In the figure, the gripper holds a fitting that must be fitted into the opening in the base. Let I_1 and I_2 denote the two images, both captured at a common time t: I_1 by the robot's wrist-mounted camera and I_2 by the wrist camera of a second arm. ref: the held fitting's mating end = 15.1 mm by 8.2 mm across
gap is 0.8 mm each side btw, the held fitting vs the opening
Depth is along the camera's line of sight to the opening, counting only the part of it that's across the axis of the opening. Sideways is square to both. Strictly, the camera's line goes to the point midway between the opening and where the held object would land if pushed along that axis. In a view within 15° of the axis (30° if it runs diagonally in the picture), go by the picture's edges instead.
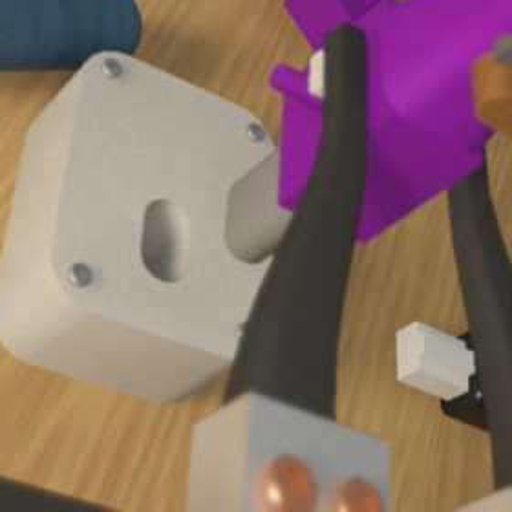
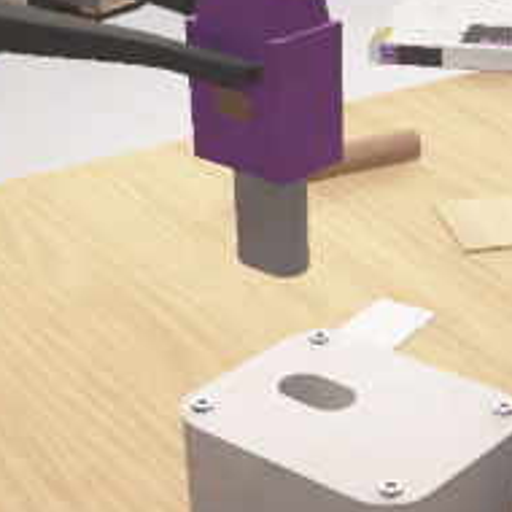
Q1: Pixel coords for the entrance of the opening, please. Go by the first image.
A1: [166, 239]

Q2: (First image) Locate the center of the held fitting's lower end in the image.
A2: [246, 223]

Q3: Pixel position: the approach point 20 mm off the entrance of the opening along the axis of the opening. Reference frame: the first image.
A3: [228, 189]

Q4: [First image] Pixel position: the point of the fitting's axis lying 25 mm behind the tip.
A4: [341, 148]

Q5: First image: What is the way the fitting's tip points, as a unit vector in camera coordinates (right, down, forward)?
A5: [-0.57, 0.52, 0.64]

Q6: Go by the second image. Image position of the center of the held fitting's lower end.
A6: [273, 263]

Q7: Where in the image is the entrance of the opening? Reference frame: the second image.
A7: [317, 391]

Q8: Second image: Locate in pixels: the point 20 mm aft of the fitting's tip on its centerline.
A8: [269, 160]

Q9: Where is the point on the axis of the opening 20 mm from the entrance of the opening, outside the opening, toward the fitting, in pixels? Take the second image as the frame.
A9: [313, 296]

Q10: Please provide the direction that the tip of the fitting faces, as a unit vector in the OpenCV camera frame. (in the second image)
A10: [0.02, 0.85, 0.52]

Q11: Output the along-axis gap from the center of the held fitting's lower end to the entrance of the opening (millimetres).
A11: 24.5

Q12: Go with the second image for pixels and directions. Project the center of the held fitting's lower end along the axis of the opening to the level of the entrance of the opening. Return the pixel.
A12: [279, 379]

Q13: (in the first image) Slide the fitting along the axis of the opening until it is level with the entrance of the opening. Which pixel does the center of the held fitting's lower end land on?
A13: [166, 284]

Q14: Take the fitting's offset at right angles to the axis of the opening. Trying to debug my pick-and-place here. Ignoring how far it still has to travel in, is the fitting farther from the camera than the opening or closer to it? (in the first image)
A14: Closer

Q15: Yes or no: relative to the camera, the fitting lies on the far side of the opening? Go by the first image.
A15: No

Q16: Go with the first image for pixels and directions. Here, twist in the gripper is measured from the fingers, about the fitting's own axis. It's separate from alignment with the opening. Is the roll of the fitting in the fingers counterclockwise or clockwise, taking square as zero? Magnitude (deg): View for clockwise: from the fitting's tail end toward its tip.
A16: 0°

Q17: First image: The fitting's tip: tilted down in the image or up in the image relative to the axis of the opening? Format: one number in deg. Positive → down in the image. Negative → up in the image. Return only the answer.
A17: 0

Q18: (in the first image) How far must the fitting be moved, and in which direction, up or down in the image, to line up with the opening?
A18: 6.2 mm up

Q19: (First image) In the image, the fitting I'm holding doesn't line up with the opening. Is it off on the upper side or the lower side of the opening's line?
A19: lower

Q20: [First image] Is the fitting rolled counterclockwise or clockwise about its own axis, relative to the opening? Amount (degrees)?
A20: 2° clockwise
